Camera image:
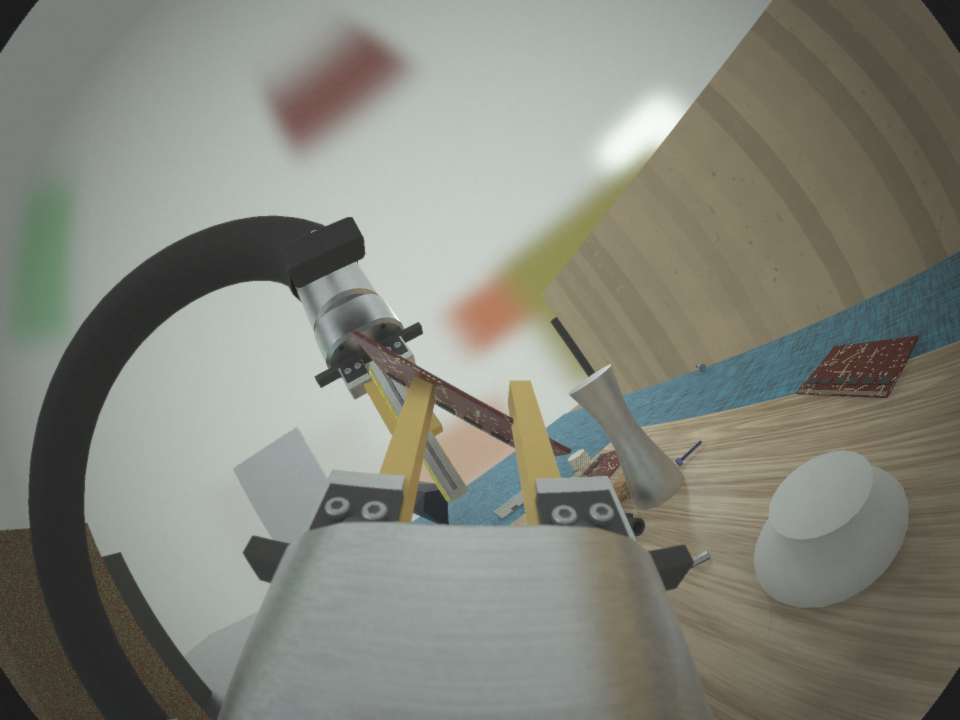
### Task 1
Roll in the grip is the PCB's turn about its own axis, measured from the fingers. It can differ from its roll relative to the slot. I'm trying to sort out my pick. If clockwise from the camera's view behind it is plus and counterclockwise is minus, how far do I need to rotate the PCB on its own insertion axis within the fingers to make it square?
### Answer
-28°
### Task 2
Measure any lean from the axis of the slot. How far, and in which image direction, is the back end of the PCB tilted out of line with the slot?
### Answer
8° to the left
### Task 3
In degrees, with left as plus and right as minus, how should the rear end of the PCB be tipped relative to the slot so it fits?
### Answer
-8°
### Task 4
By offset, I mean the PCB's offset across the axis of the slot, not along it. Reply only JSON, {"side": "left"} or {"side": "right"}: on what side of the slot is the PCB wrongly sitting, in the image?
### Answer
{"side": "right"}
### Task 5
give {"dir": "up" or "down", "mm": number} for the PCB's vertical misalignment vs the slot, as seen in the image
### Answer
{"dir": "down", "mm": 1.5}
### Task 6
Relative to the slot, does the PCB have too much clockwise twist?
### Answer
No.
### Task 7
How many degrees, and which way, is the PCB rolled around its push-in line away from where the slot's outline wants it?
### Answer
28° counterclockwise.
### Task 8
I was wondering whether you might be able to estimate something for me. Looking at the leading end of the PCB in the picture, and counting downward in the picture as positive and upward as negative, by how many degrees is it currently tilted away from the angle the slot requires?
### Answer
-3°
